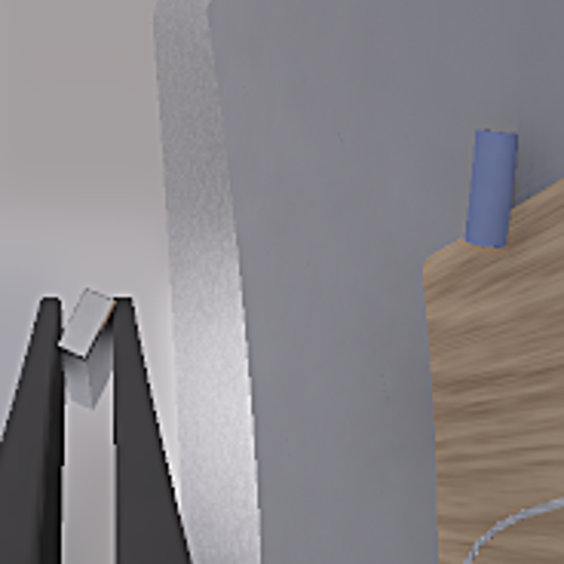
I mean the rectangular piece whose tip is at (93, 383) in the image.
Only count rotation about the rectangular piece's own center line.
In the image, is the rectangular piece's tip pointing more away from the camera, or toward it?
Away
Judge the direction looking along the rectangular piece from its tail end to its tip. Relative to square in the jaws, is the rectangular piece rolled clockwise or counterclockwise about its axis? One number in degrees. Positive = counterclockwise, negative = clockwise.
-26
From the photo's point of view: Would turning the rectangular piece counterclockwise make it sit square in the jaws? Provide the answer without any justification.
Yes
